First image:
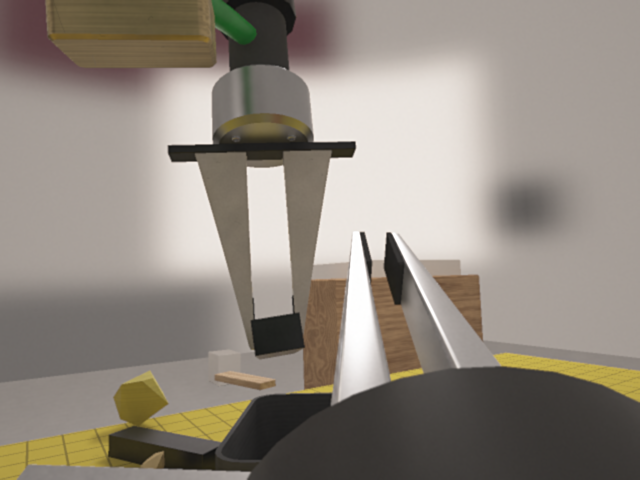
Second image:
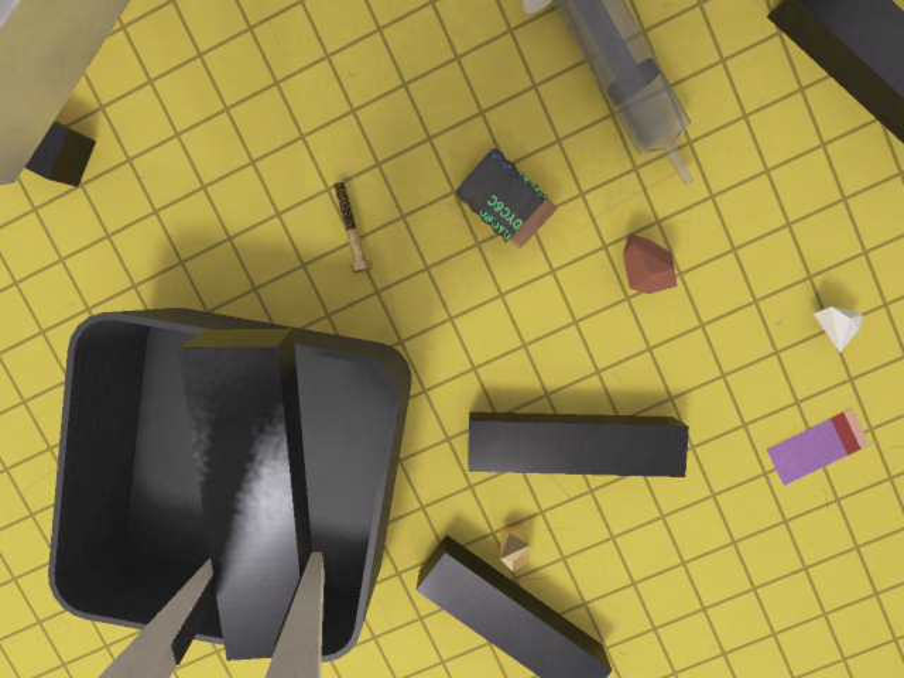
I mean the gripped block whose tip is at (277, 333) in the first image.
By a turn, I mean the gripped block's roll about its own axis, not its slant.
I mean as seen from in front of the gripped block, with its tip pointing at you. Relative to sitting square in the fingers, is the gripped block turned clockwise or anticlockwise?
Anticlockwise
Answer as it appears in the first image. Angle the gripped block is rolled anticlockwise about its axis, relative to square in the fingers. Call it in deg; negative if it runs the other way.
4.9
